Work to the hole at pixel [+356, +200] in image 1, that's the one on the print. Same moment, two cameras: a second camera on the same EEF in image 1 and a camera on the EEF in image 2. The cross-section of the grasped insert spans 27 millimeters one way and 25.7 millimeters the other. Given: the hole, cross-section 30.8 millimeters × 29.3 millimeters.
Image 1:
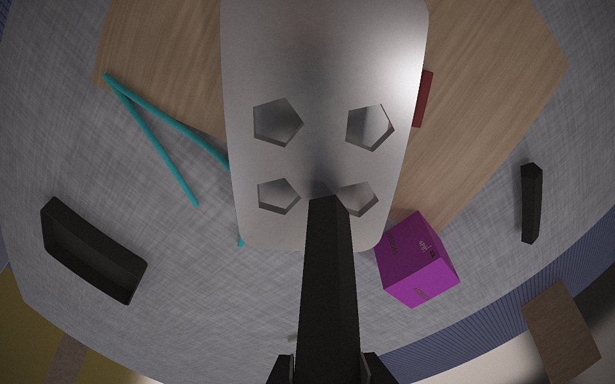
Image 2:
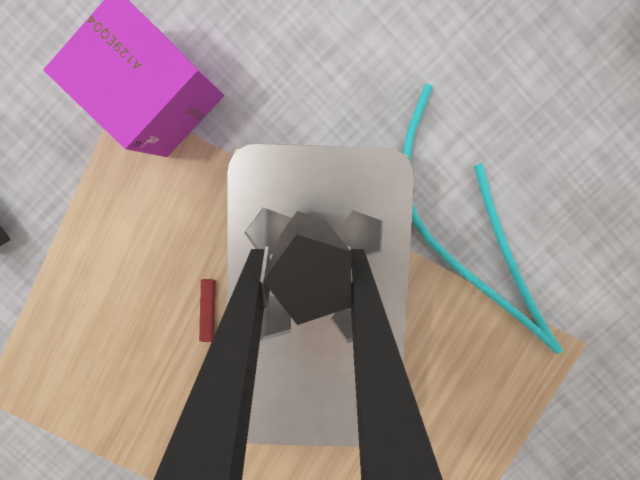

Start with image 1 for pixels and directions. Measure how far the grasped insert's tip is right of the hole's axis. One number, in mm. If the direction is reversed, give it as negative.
-20

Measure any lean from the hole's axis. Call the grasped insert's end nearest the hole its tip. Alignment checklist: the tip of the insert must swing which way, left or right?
left

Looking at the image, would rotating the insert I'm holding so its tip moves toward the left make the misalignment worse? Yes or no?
No
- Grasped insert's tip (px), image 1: (326, 211)
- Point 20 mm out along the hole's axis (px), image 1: (361, 219)
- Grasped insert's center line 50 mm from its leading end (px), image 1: (326, 273)
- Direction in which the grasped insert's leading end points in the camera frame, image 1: [0.06, -0.58, 0.81]
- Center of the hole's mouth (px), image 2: (271, 233)
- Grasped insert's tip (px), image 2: (305, 234)
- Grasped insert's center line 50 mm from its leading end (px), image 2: (306, 246)
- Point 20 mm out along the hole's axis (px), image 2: (266, 237)
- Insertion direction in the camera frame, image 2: [0.00, -0.13, 0.99]
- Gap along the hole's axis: 12 mm
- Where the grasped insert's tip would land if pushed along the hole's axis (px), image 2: (305, 232)
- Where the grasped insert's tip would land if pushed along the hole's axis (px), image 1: (325, 200)

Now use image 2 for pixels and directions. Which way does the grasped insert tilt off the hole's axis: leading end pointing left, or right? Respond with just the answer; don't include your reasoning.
Left
